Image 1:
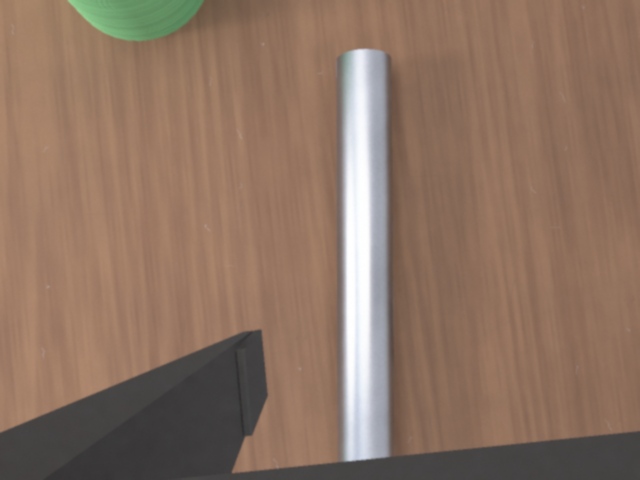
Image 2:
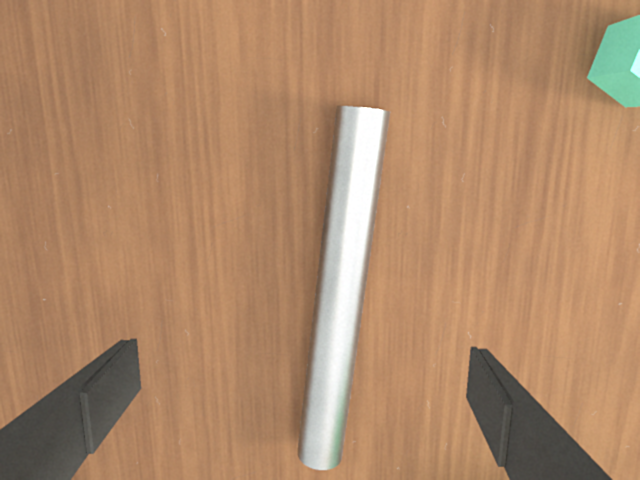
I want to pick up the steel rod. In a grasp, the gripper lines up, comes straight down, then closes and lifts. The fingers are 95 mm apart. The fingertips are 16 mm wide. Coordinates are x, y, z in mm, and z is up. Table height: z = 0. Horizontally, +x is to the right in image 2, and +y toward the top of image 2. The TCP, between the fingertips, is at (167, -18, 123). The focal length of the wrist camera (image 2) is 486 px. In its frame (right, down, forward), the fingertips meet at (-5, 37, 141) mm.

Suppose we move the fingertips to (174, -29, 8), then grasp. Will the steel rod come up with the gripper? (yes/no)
yes

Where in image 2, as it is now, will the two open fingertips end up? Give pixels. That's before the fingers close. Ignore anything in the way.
(241, 277) and (422, 281)
